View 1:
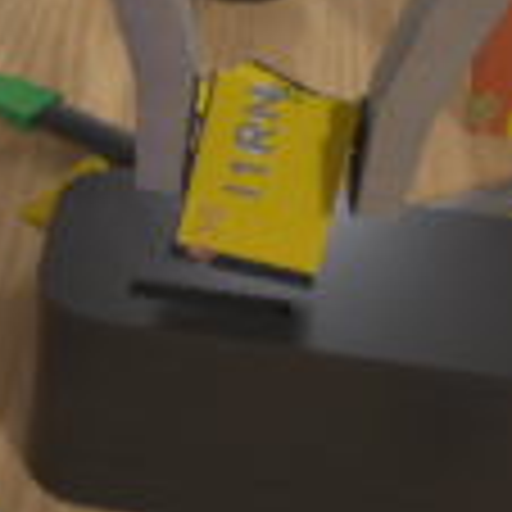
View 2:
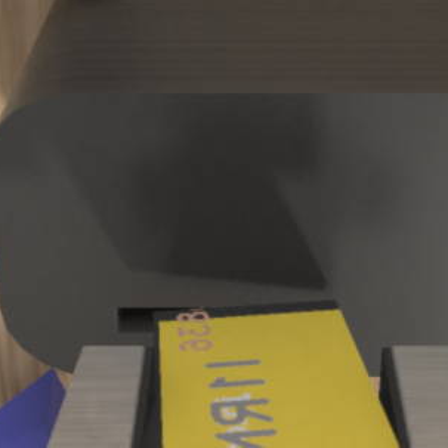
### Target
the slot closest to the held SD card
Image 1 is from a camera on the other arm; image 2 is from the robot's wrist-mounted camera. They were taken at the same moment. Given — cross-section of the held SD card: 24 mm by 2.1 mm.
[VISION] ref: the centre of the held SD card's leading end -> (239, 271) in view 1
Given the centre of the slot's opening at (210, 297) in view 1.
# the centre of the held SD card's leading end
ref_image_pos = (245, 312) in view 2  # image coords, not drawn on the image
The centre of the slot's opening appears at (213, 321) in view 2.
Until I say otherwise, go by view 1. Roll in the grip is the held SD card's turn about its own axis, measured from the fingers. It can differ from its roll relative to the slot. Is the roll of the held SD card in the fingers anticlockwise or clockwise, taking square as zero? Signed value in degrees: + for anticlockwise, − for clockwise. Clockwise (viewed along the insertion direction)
1
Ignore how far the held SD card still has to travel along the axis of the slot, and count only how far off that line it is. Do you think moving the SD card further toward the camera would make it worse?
No
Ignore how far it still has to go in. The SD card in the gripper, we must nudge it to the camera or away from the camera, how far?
To the camera, 4 mm.
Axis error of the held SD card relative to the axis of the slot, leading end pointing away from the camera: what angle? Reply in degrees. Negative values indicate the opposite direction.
-15
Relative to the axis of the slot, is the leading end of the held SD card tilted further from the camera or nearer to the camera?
Nearer
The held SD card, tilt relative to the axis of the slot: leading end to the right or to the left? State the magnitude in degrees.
6 degrees left
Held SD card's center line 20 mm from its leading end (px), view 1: (268, 158)
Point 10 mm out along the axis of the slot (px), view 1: (217, 247)
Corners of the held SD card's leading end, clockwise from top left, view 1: (168, 252), (310, 286), (311, 290), (168, 257)
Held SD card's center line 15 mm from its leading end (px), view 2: (259, 375)
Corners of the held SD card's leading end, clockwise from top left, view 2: (153, 311), (335, 298), (335, 313), (153, 326)
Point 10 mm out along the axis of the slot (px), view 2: (211, 379)
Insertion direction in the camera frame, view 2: [0.00, -0.41, 0.91]
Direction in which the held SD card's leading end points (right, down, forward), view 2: [-0.11, -0.15, 0.98]
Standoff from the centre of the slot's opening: 3 mm
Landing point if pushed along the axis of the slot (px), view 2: (245, 297)
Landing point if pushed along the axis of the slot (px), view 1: (237, 285)
